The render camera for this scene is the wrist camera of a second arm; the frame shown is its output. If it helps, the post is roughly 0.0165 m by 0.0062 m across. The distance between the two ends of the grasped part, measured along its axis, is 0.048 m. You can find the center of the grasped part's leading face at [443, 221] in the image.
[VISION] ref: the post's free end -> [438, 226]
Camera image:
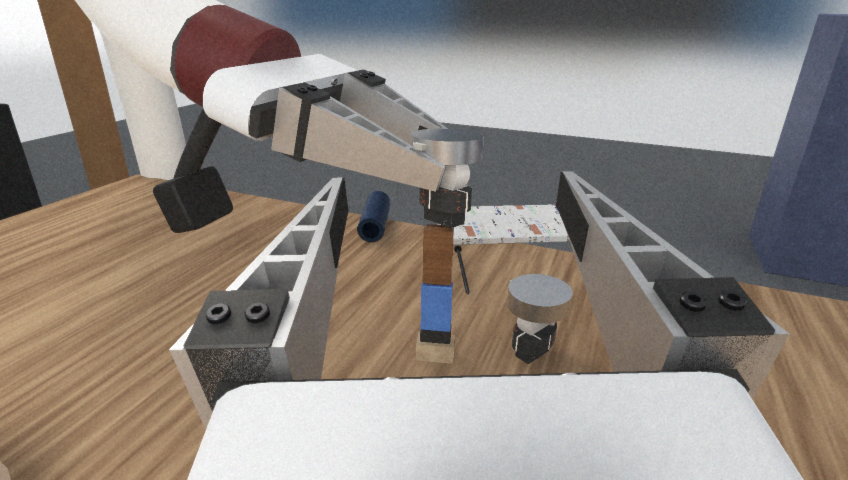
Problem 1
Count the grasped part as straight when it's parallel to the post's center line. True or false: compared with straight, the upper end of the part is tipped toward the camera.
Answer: False
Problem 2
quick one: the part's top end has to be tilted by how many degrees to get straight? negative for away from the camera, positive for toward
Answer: +4.0°
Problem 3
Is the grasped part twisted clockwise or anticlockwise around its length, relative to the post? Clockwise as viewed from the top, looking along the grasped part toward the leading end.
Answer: Clockwise
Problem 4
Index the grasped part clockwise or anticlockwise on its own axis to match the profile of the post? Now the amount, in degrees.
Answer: Anticlockwise, 39.1 degrees
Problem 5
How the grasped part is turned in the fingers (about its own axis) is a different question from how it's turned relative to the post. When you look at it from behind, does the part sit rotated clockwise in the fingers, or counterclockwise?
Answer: clockwise
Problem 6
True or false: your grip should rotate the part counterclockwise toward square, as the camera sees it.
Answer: True
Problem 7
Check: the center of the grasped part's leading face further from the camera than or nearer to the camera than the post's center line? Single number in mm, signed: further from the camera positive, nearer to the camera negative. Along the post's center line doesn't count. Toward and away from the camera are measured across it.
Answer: -0.5
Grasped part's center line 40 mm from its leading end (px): [446, 149]
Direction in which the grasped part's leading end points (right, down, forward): [-0.02, 0.93, 0.37]
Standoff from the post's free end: 3.1 mm
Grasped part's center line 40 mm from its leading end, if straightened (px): [446, 150]
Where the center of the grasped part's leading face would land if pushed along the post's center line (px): [443, 226]
